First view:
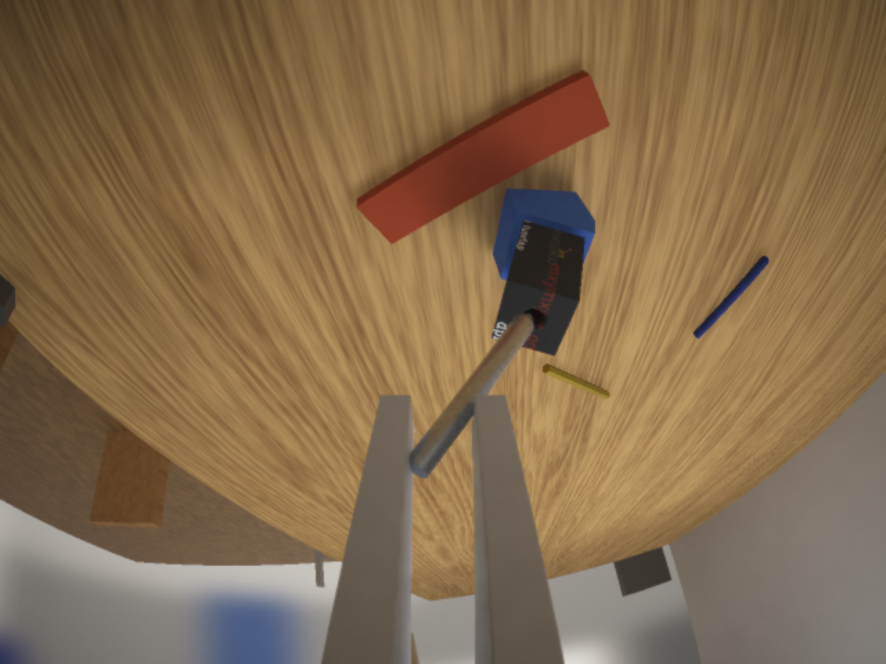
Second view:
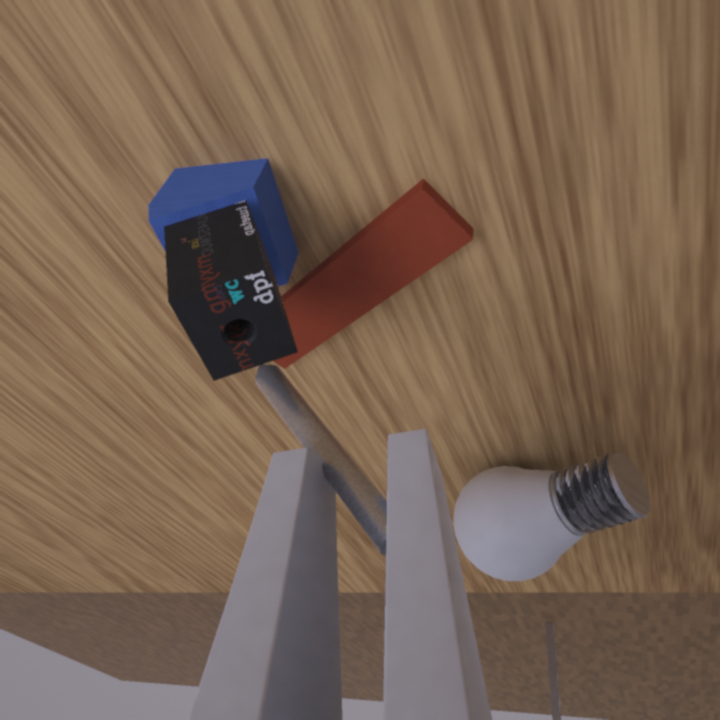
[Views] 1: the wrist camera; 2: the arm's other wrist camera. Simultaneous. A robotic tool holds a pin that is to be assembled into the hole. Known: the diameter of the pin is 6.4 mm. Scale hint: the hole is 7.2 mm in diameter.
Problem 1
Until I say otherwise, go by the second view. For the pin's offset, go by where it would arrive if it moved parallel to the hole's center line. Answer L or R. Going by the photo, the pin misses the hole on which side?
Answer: R

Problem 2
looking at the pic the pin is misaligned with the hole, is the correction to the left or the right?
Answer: to the left

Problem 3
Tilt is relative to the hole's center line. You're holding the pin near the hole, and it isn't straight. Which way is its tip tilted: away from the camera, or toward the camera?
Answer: away

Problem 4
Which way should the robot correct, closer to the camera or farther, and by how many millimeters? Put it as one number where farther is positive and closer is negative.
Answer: -6.5 mm

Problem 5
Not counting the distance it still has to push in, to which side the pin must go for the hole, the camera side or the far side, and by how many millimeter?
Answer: To the camera side, 6.5 mm.

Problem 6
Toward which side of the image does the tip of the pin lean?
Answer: Left

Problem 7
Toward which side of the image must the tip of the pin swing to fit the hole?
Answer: Right
